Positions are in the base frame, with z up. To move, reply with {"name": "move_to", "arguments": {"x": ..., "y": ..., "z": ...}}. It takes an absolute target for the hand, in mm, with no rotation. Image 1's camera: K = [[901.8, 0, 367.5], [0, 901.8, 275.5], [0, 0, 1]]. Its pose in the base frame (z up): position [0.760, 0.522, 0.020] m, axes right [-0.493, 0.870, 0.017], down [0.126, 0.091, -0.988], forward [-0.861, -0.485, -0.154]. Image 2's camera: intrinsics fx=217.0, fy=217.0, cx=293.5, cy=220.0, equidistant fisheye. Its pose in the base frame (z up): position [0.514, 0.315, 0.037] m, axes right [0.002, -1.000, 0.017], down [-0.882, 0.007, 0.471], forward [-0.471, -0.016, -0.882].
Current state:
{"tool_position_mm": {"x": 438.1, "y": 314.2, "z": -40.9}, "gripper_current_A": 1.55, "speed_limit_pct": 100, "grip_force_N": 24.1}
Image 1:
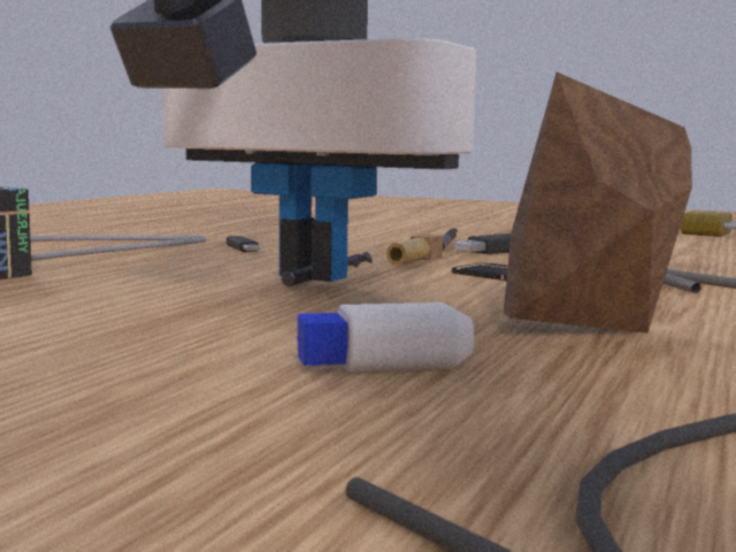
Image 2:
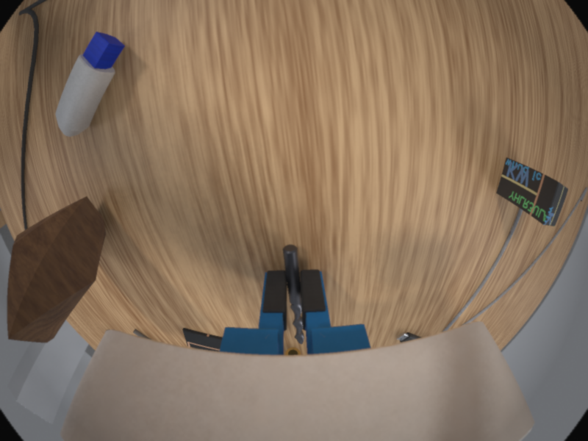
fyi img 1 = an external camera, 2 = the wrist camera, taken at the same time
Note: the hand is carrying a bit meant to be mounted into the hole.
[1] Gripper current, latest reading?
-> 1.55 A
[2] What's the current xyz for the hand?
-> {"x": 438.1, "y": 314.2, "z": -40.9}
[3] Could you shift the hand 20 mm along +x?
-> {"name": "move_to", "arguments": {"x": 458.1, "y": 314.2, "z": -40.9}}
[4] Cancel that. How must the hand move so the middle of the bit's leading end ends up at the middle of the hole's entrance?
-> {"name": "move_to", "arguments": {"x": 418.2, "y": 318.6, "z": -40.9}}
